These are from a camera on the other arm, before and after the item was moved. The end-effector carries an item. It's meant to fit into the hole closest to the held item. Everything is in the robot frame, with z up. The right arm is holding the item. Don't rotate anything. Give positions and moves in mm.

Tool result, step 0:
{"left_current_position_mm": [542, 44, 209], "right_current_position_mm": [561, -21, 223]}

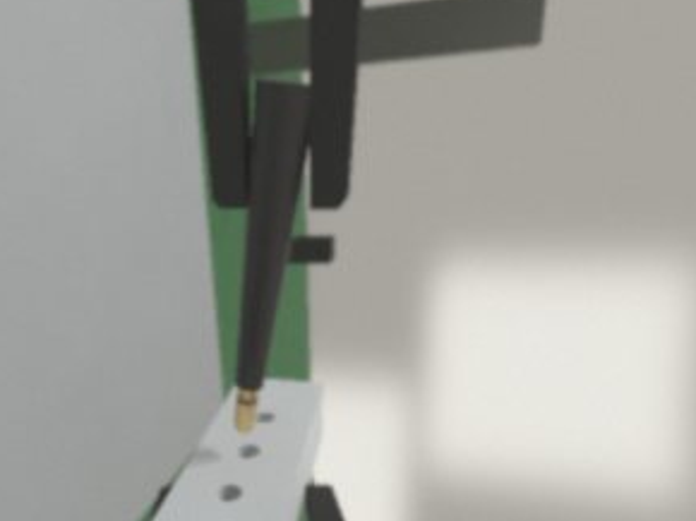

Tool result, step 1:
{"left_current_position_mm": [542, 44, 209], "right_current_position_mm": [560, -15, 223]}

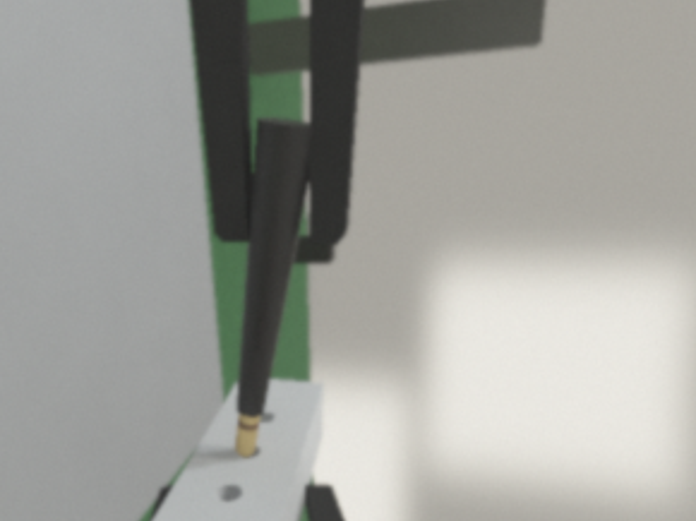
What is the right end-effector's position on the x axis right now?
560 mm

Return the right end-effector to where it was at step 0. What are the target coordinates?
[561, -21, 223]
